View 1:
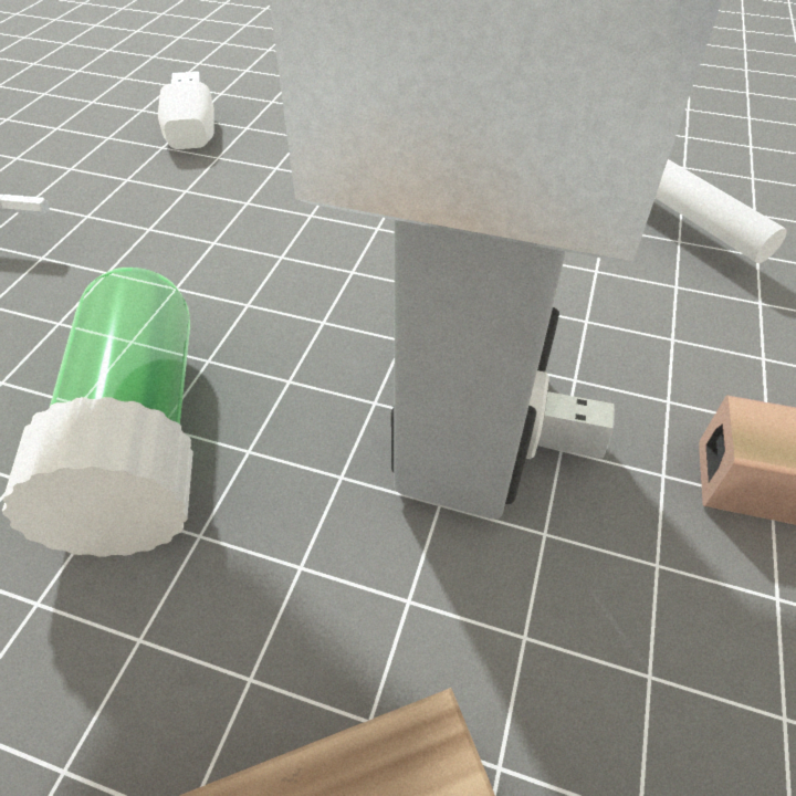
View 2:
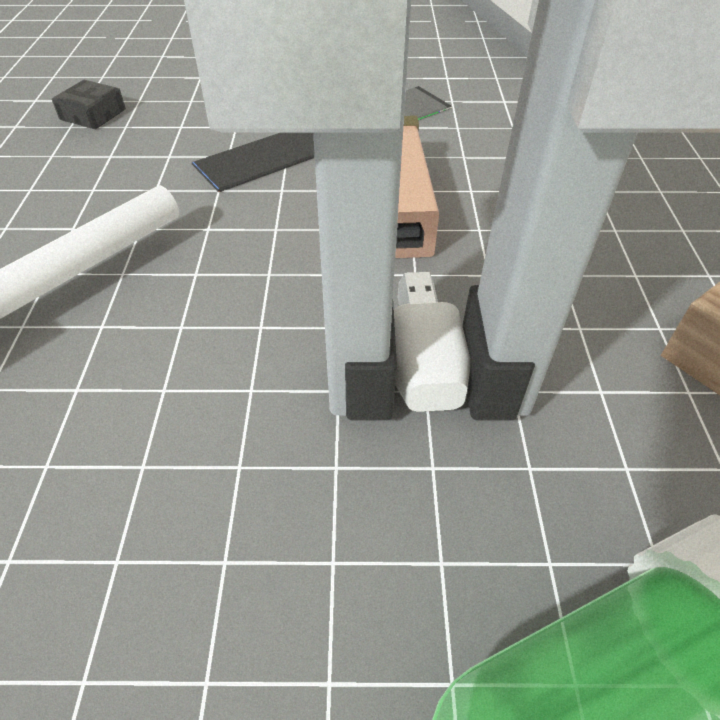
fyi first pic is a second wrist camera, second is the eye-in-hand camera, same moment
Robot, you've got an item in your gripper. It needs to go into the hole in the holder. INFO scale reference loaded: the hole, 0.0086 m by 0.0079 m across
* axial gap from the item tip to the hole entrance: 18.0 mm
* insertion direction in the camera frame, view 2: [-0.06, -0.75, 0.65]
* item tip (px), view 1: (609, 428)
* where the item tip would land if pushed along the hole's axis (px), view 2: (406, 235)
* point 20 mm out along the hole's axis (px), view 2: (417, 290)
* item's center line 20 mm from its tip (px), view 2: (427, 348)
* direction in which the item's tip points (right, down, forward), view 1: [0.97, 0.19, -0.16]
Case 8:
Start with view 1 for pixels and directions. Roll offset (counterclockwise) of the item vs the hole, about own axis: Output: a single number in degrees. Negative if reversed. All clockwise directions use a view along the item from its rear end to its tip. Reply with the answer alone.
0
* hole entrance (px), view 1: (715, 450)
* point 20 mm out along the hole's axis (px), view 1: (597, 428)
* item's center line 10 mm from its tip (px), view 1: (552, 418)
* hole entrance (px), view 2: (407, 235)
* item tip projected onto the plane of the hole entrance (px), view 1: (715, 449)
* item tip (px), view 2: (415, 283)
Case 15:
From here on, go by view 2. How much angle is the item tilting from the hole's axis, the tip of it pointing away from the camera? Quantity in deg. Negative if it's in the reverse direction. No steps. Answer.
0
